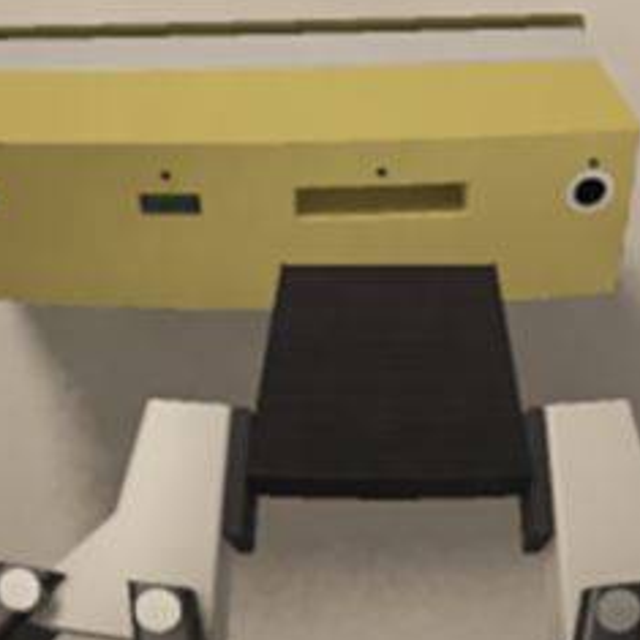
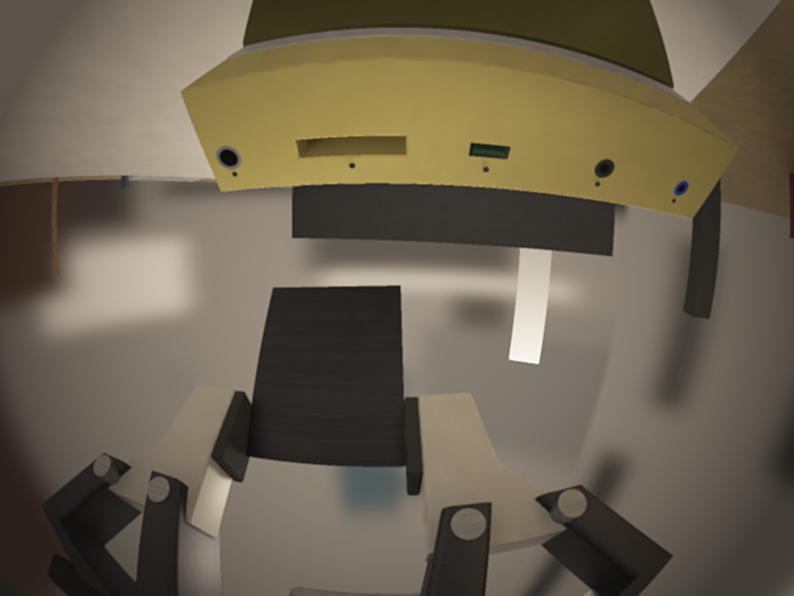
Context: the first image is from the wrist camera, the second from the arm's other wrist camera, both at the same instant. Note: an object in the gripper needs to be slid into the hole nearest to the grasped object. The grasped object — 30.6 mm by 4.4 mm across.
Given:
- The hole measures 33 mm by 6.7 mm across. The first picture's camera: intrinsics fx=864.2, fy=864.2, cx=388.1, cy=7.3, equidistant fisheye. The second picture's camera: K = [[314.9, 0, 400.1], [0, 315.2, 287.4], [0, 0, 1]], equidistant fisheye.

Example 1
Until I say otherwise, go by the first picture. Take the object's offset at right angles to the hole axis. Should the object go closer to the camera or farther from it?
Farther
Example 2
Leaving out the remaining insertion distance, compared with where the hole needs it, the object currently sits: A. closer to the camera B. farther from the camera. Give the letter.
A
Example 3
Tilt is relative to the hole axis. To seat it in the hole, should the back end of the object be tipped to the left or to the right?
right
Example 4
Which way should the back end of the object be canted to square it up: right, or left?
It should be canted right.
